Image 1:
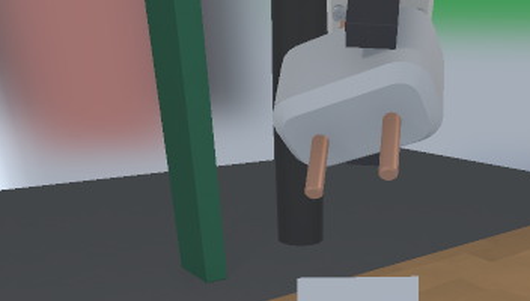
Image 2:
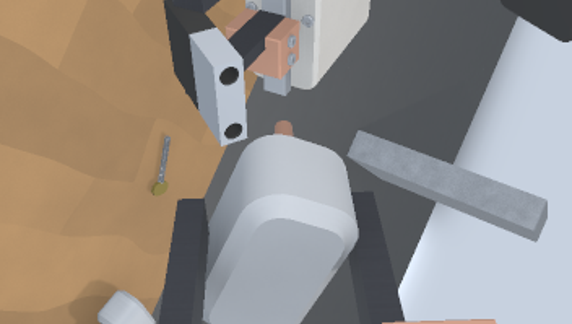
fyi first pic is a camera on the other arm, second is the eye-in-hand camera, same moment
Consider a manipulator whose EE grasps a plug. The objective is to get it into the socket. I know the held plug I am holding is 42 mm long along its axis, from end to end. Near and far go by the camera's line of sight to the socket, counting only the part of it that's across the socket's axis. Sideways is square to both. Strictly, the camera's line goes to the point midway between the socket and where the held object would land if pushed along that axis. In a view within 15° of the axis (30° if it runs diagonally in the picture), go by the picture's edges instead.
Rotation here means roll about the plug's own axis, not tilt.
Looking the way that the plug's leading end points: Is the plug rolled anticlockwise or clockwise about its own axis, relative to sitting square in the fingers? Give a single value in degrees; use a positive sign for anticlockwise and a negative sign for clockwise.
-24
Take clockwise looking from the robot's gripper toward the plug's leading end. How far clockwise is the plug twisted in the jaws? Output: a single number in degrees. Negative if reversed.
24
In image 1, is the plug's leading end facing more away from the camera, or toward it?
Toward
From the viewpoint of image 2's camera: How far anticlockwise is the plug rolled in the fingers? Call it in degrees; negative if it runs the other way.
-24
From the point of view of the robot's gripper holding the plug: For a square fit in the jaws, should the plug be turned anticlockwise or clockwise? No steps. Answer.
Anticlockwise
